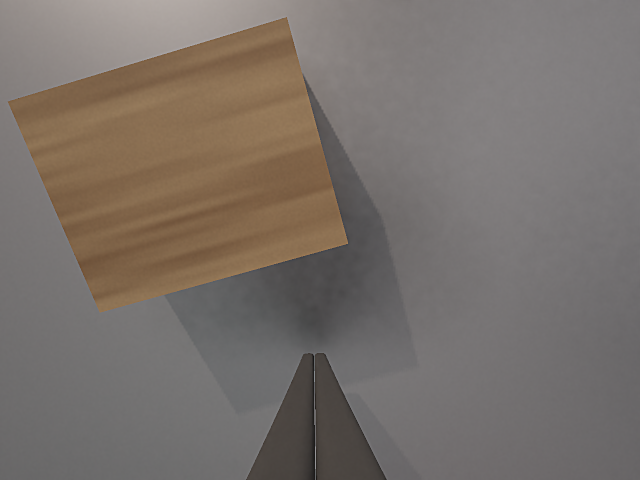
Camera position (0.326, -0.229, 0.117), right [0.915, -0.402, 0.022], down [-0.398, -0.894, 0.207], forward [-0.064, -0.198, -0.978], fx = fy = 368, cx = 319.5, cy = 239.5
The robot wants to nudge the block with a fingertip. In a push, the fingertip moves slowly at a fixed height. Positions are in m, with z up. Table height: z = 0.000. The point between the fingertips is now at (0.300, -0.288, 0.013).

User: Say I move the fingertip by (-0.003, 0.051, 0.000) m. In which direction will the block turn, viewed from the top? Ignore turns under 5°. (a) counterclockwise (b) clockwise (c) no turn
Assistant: c

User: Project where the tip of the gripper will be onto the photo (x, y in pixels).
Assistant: (233, 228)
